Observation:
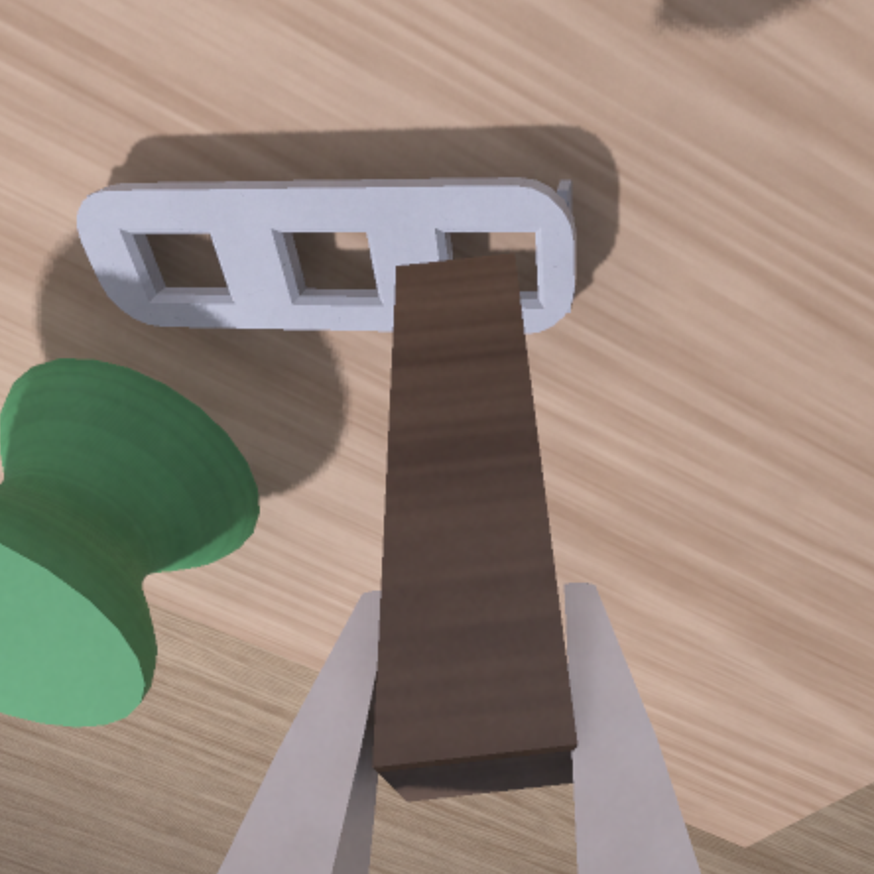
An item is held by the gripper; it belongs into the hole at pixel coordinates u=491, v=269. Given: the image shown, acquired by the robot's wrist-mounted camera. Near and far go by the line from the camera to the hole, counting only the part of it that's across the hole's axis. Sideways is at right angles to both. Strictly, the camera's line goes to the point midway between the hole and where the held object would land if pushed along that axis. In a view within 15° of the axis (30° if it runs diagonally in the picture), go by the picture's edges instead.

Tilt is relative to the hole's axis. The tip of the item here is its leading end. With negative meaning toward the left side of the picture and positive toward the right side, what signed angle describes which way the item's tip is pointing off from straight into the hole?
-19°
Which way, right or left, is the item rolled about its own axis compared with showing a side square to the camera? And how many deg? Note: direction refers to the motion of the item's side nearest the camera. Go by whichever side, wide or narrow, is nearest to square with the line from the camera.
Left, 6°
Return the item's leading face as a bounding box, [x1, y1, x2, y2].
[399, 253, 518, 328]
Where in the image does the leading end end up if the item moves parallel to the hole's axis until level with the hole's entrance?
(506, 207)
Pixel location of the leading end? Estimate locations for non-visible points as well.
(461, 292)
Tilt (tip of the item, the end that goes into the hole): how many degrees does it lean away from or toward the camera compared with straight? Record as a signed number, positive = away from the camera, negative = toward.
-7°
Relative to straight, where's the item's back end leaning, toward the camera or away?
It's leaning away from the camera.
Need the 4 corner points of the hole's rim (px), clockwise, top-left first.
(442, 234), (534, 234), (537, 302), (451, 301)
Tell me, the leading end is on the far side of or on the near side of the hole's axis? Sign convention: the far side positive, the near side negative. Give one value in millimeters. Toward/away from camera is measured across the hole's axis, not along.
-17.6
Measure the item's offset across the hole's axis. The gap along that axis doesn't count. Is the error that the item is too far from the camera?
No
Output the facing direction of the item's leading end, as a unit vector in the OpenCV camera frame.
[-0.09, -0.78, 0.62]
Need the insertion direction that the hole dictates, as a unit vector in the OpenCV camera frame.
[0.15, -0.59, 0.79]
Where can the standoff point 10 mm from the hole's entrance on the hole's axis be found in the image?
(484, 284)
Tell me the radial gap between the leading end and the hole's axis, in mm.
17.9 mm
